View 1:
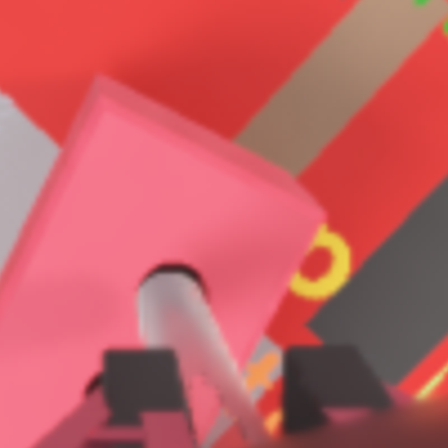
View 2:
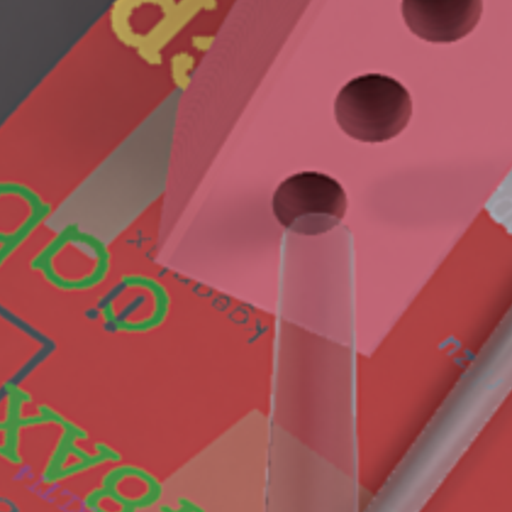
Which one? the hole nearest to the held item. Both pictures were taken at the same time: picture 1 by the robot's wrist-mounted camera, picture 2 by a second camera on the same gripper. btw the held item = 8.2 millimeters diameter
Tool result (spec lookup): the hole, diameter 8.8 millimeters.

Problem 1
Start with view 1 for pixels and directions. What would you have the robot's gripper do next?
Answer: Move the held item 1 mm right. Then push it straight in.
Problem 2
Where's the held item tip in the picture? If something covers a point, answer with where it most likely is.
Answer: (168, 305)
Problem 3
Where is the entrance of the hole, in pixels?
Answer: (172, 297)
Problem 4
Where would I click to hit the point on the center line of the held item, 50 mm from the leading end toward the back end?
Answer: (209, 414)
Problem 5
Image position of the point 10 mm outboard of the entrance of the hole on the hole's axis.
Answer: (176, 313)
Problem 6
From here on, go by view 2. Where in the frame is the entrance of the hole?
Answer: (309, 203)
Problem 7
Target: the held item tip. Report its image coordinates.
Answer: (317, 240)
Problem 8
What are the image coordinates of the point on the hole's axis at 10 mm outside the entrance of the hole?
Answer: (310, 251)
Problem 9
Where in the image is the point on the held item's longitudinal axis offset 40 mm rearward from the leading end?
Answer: (311, 489)
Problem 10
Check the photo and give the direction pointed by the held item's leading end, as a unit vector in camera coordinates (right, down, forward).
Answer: [0.05, -0.69, 0.72]
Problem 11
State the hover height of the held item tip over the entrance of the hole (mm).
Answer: 7 mm
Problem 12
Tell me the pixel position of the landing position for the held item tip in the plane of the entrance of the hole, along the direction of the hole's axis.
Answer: (316, 206)
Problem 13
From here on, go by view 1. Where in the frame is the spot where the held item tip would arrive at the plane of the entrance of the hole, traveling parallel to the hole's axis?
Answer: (165, 294)
